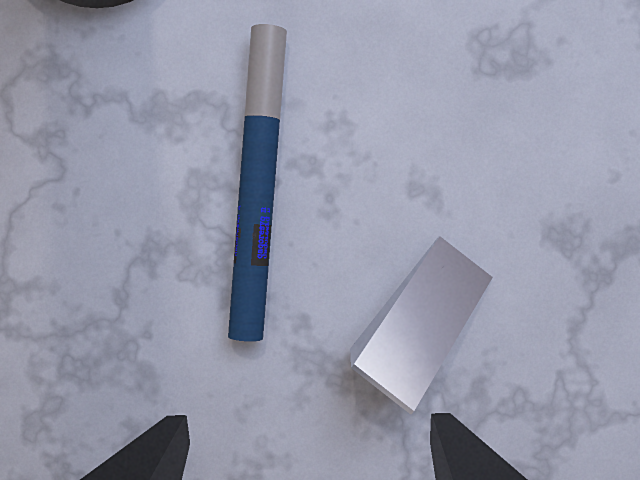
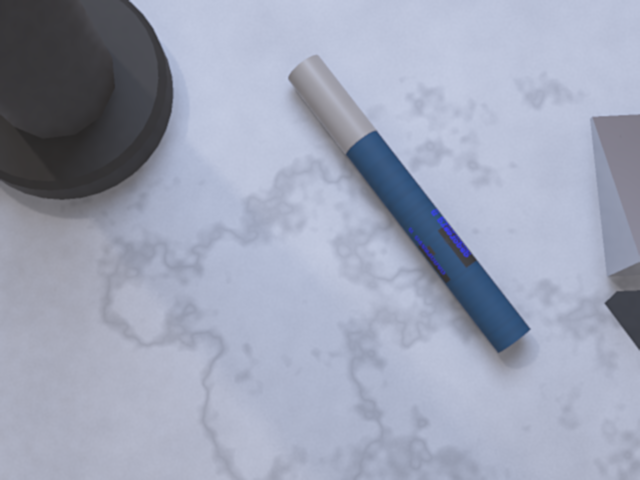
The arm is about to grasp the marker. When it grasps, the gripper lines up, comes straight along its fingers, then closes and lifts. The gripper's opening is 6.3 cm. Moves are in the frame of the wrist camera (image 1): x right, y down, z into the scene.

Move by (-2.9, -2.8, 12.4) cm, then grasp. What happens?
It's held firmly, and lifts cleanly.

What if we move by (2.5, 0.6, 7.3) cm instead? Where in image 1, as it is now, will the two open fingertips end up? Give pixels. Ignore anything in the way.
(294, 385) and (462, 384)
